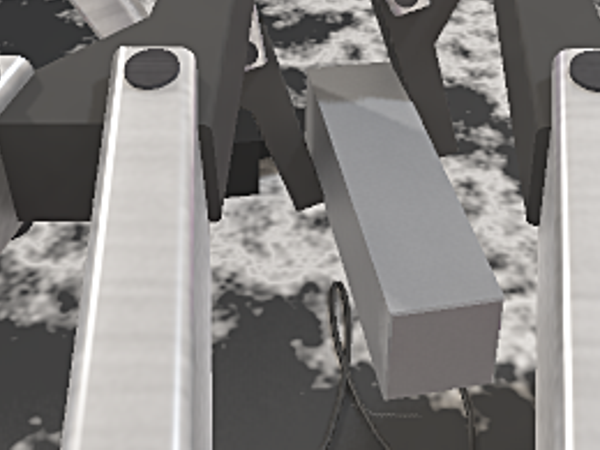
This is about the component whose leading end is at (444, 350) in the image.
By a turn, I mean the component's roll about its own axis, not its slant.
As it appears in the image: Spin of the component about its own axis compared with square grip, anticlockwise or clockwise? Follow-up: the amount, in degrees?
16 degrees clockwise
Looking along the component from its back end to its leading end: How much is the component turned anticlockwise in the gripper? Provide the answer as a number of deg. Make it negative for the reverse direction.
16
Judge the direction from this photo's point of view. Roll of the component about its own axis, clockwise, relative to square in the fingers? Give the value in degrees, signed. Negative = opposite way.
16
